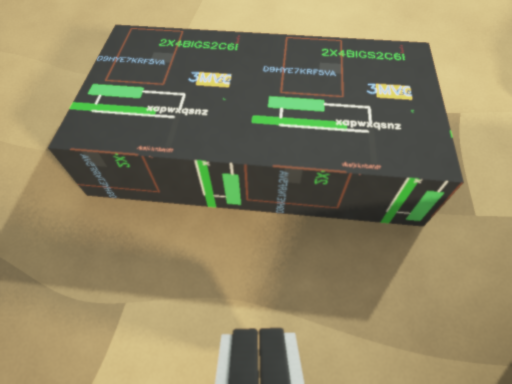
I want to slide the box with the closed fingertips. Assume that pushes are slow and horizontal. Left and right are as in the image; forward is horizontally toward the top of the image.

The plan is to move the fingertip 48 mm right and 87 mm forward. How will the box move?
It slides, and turns counterclockwise by about 40° (seen from above).
